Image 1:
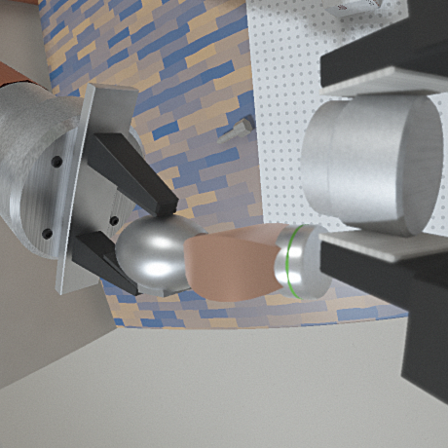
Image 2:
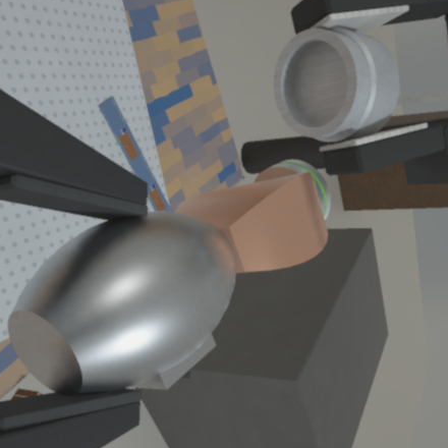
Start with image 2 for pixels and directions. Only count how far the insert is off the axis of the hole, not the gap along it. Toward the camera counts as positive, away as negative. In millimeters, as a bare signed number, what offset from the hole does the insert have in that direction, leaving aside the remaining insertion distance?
-4

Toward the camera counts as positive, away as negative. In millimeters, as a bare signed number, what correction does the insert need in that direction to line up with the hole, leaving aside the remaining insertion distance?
4

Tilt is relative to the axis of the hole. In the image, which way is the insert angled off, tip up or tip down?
Tip up

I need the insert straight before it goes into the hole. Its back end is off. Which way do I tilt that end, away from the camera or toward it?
Away from the camera.

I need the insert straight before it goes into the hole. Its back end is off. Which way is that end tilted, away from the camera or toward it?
Toward the camera.

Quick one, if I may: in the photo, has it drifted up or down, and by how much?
Down, 30 mm

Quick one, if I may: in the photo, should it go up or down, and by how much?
Up, 30 mm

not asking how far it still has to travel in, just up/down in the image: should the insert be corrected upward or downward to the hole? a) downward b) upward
b
